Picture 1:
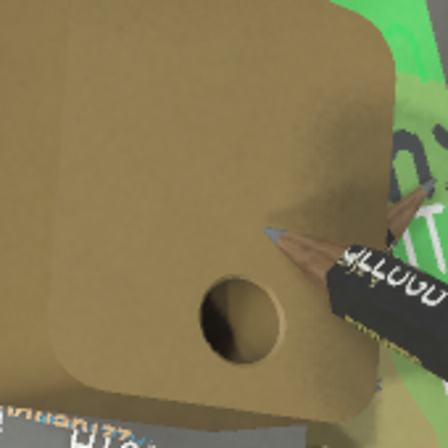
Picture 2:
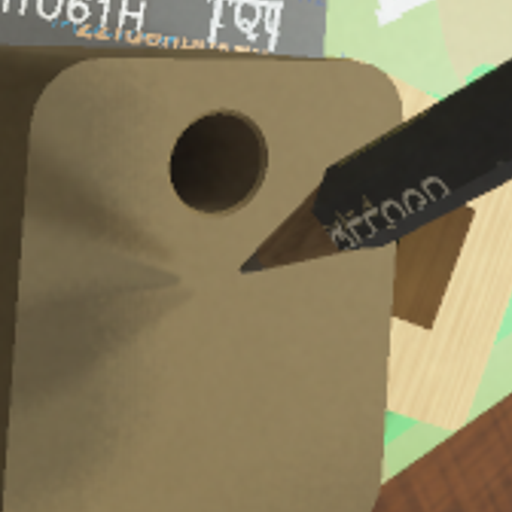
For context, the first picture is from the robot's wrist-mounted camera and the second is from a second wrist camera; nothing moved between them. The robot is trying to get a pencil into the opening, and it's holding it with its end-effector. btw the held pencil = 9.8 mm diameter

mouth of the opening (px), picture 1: [243, 320]
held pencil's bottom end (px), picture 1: [266, 230]
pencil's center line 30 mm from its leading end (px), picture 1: [394, 302]
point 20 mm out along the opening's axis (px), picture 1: [330, 305]
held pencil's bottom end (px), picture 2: [243, 269]
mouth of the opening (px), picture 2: [219, 163]
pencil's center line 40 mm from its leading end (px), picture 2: [453, 152]
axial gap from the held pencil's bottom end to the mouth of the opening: 5 mm
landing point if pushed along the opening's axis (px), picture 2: [218, 262]
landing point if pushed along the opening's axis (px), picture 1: [244, 235]
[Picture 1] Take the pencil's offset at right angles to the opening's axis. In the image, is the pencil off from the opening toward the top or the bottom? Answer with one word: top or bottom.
top
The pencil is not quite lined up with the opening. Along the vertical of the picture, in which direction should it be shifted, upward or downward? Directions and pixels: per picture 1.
Downward
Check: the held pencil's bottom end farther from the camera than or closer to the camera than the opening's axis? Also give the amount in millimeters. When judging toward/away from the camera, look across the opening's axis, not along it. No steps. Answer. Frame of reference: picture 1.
farther, 4 mm
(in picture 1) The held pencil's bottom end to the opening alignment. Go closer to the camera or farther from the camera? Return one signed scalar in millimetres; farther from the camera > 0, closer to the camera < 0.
-4
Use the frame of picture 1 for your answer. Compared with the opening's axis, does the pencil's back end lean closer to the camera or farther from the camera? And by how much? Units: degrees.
closer, 8 degrees
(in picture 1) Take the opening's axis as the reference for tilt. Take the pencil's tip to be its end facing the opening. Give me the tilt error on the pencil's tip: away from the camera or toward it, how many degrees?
Away from the camera, 8°
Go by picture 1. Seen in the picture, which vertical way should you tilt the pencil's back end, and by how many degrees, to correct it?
Up, 22°
